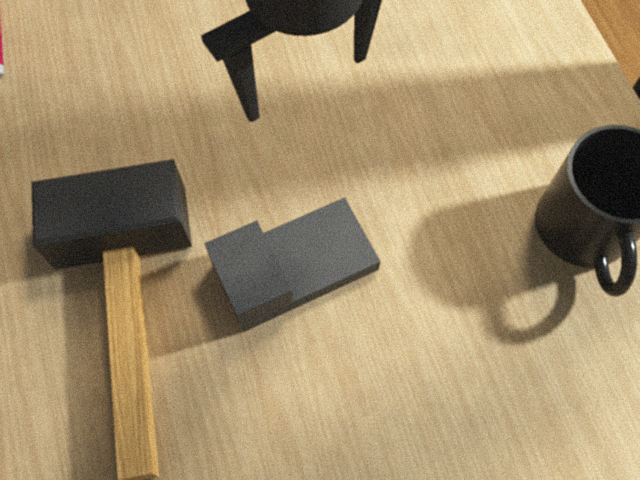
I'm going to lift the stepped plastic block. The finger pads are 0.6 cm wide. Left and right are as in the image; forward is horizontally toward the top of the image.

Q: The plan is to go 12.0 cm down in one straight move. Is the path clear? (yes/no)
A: yes
